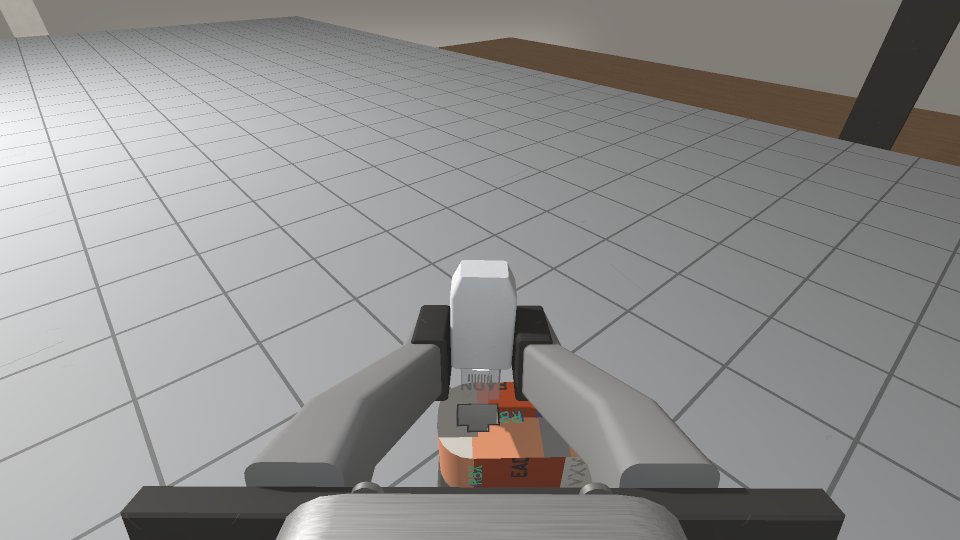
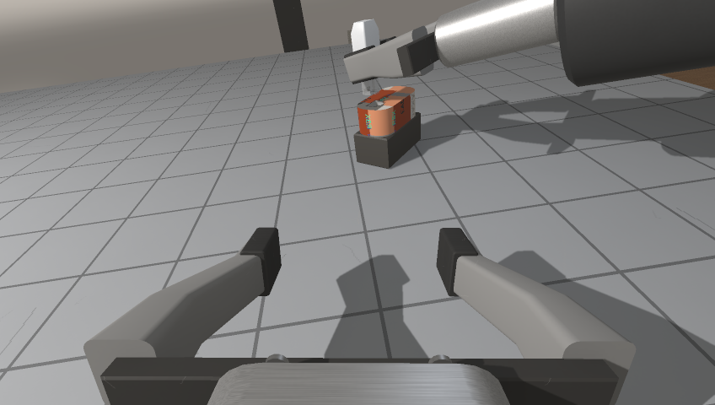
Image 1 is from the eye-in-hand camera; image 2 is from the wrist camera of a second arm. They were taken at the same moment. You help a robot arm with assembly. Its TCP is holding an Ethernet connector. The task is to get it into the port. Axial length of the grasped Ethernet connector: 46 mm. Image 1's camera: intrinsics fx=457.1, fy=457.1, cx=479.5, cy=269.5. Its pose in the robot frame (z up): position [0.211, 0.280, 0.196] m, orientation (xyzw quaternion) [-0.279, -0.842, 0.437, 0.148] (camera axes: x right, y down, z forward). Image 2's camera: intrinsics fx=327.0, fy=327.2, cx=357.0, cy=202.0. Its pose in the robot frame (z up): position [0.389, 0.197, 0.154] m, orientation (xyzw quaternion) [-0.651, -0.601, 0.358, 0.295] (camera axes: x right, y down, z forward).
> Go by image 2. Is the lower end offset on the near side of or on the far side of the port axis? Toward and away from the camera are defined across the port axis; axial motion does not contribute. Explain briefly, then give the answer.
Image 2: lower end at [371, 93], port at [375, 103]
Image 1: lower end at [479, 391], port at [477, 414]
Let g be the gap along the axis, d the offset away from image 2's camera, and s the offset to the right in image 2
s ≈ -2.4 mm
In image 2 it looks 7.3 mm out along the axis: 0.95 g + 0.32 d = 7.3
In image 1 it looks 0.6 mm across the axis (right is positive): 0.82 d + 0.57 s = 0.6
Solving: g = 6.9 mm, d = 2.4 mm
=> Far side

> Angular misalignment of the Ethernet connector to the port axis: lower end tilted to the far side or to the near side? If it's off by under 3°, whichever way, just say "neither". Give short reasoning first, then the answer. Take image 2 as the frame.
If it were straight, the Ethernet connector would be seen about 73° from end-on
It's seen about 75° from end-on
Its top leans 75 - 73 = 2° to the far side, so its lower end points to the near side
=> neither
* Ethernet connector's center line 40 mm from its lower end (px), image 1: [483, 286]
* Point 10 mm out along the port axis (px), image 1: [478, 393]
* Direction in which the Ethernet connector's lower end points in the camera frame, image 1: [-0.03, 0.84, 0.55]
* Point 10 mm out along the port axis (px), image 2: [374, 89]
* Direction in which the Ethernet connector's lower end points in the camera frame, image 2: [0.13, 0.83, 0.54]
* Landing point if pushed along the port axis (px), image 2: [372, 102]
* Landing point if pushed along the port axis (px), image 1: [479, 405]
